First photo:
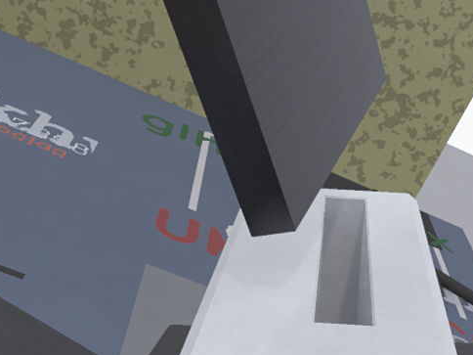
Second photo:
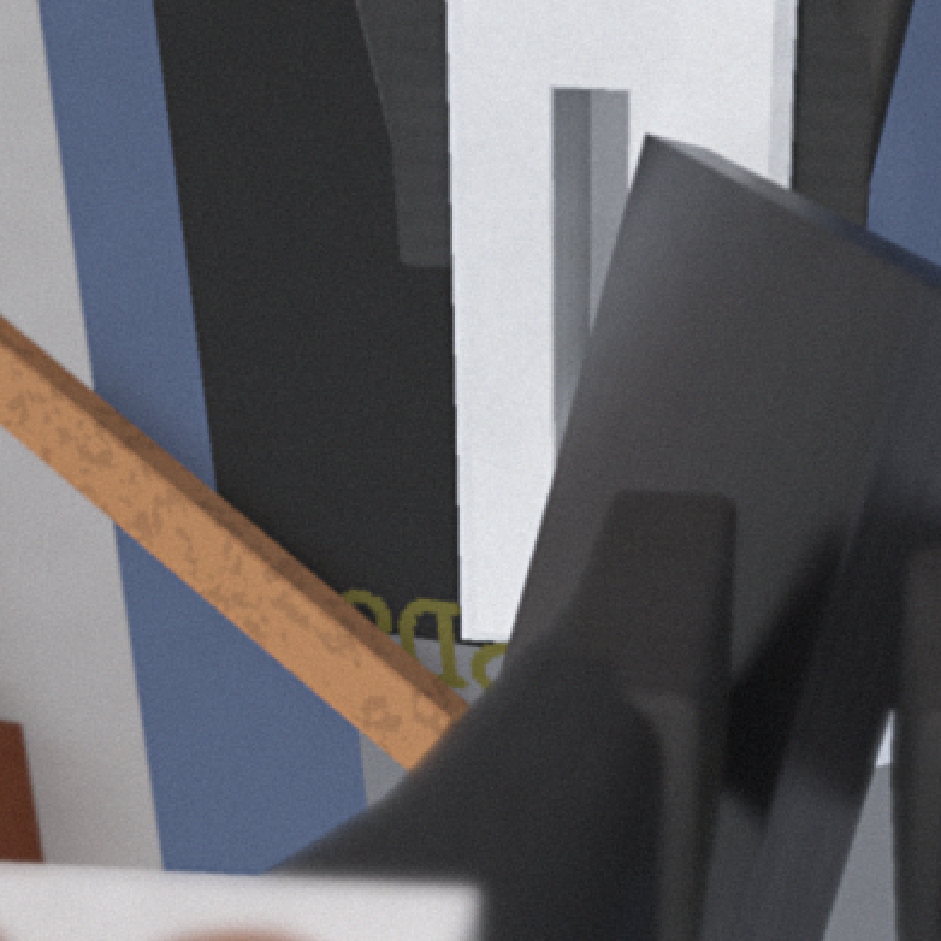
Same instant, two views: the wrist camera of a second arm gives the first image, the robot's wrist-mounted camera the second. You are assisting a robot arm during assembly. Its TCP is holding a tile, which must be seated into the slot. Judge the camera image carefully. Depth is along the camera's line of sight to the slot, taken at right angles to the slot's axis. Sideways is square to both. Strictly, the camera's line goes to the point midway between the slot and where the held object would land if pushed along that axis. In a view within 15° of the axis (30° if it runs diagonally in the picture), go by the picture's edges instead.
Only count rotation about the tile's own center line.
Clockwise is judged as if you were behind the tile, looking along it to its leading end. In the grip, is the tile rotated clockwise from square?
yes
